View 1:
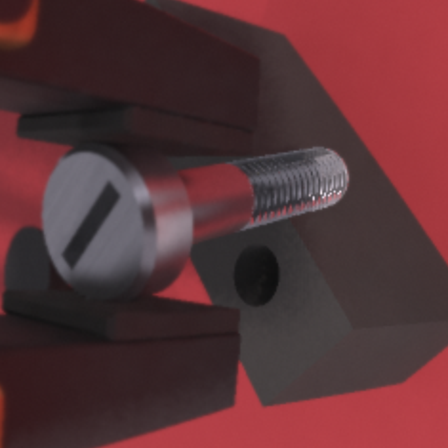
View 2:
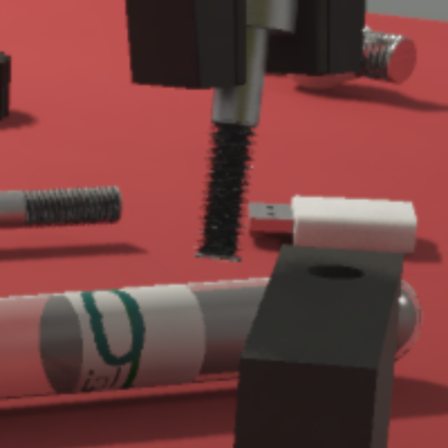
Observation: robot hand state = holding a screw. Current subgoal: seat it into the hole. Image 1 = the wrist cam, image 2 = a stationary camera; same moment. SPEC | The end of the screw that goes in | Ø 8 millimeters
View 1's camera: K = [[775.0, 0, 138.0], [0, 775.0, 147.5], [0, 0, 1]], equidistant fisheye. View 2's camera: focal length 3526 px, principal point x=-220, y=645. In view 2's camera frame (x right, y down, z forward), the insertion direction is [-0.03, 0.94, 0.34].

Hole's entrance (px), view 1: x=255, y=275
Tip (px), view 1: x=323, y=176
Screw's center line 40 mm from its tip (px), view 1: x=101, y=224
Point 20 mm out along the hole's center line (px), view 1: x=145, y=272
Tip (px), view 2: x=217, y=259
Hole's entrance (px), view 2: x=335, y=272
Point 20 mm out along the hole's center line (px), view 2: x=345, y=146
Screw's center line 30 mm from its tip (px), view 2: x=240, y=67
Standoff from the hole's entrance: 1 mm
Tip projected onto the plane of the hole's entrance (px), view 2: x=217, y=266
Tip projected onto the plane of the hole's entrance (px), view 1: x=328, y=177

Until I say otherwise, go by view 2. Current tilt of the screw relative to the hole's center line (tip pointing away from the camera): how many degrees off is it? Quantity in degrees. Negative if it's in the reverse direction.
-15

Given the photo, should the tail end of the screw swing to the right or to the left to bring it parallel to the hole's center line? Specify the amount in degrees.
Left, 3°

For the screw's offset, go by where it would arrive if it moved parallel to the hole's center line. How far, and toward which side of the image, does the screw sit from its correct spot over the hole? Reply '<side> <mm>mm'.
left 18mm

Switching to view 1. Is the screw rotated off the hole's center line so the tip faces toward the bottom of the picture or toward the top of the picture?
Up
